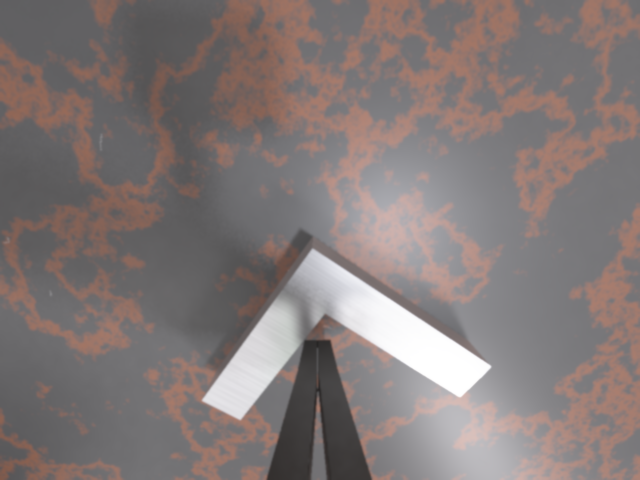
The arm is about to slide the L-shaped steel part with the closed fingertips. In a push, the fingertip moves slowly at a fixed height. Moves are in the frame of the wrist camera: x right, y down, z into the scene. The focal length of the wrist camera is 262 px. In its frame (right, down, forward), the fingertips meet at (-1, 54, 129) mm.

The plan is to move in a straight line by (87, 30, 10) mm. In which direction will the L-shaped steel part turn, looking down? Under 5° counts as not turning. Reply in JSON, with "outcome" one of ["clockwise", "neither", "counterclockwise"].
{"outcome": "neither"}

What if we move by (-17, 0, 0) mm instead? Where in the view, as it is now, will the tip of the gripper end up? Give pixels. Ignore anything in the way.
(282, 349)

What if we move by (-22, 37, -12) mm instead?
(267, 443)
